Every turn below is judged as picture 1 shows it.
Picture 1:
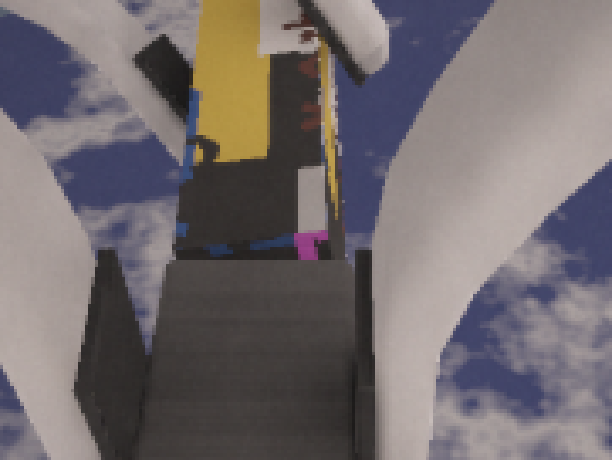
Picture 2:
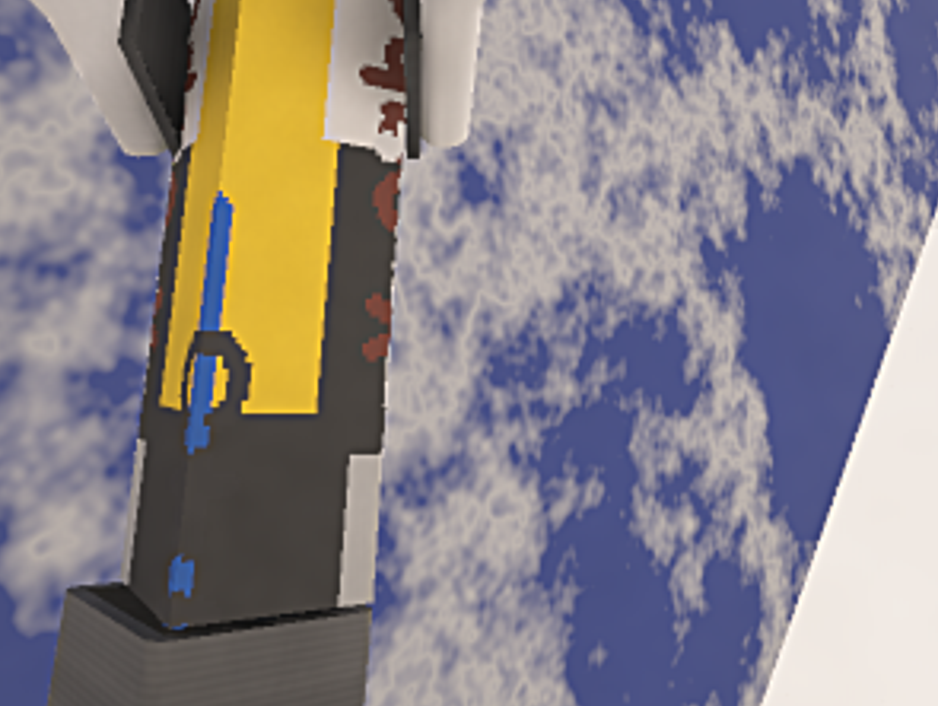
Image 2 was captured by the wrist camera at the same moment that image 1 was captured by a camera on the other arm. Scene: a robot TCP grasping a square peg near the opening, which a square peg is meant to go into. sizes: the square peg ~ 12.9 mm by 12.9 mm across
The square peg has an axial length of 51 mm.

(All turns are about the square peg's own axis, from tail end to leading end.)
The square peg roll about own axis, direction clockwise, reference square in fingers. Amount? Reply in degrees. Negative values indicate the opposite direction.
28.4
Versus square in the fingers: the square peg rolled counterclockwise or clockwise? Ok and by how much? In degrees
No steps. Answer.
Clockwise, 28.4 deg
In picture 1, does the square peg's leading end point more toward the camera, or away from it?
Toward
